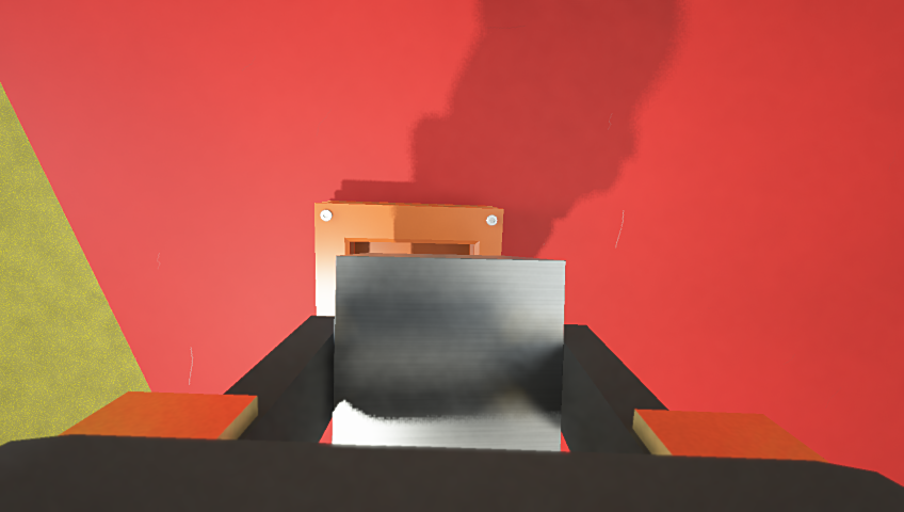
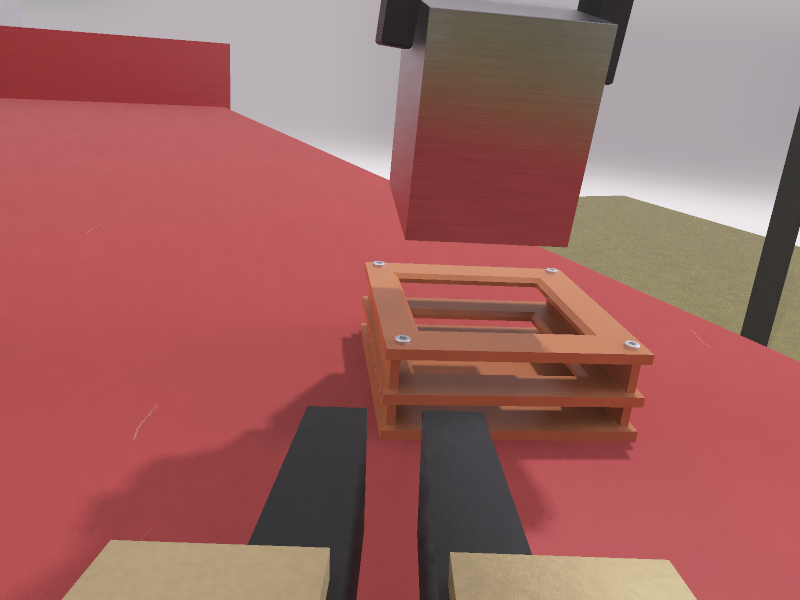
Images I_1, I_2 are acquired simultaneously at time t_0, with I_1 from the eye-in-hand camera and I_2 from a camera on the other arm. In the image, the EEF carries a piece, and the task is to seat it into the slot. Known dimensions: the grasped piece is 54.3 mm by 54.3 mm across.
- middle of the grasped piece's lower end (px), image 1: [436, 321]
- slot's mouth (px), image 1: [411, 304]
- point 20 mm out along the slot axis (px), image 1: [411, 317]
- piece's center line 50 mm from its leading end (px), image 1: [445, 352]
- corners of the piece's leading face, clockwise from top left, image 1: [369, 252], [503, 255], [500, 387], [366, 388]
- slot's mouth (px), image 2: [485, 300]
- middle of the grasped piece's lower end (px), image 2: [471, 213]
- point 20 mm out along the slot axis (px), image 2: [491, 250]
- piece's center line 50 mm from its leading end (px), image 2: [493, 69]
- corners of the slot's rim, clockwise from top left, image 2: [398, 274], [537, 279], [589, 332], [419, 328]
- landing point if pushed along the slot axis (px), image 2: [461, 302]
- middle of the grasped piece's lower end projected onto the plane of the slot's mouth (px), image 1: [432, 298]
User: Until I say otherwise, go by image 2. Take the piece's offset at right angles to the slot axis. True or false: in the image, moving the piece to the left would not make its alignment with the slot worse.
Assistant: False
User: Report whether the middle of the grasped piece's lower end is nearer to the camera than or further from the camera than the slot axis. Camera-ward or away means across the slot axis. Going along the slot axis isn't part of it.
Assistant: nearer
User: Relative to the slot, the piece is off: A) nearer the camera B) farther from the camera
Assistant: A
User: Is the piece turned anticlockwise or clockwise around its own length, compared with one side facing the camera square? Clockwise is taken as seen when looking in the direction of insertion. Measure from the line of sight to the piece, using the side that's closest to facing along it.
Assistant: anticlockwise
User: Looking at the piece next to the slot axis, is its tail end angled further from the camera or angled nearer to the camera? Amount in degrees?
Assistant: nearer, 8°
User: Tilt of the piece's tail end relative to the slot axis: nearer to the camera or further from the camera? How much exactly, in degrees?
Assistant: nearer, 8°
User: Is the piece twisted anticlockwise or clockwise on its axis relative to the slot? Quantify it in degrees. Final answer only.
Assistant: 0°
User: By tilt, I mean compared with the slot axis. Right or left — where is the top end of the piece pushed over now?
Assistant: It is pushed over to the right.
